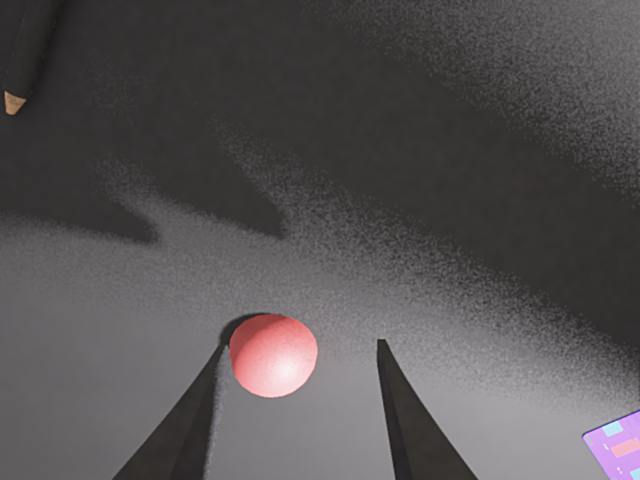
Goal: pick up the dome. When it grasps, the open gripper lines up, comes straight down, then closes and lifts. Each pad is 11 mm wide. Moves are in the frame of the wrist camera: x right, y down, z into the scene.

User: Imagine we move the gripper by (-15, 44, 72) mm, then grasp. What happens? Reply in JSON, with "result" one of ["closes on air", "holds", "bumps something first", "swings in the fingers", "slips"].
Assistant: {"result": "slips"}

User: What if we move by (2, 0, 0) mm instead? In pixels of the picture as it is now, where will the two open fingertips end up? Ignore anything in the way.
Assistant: (234, 355) and (381, 349)

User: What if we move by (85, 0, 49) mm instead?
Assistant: (430, 324) and (538, 320)
